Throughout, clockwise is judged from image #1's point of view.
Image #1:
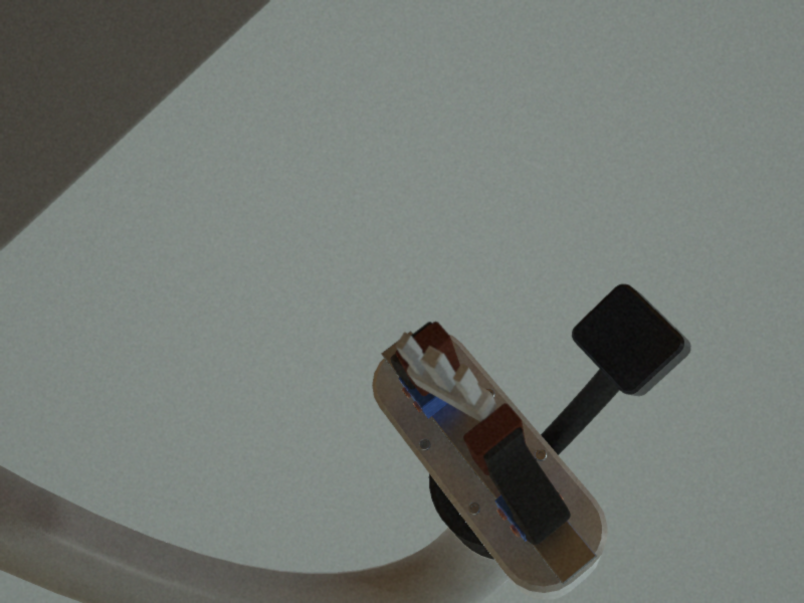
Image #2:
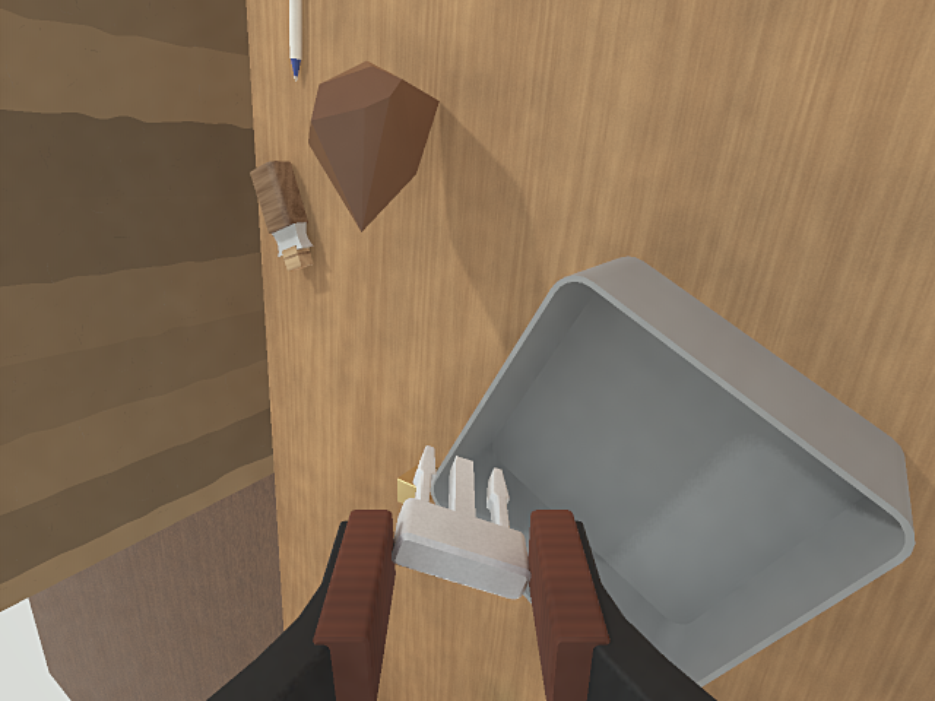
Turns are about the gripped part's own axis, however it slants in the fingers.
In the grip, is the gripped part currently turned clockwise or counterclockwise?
Counterclockwise
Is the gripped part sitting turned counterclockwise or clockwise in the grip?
Counterclockwise
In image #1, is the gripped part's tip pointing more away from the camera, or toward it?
Toward
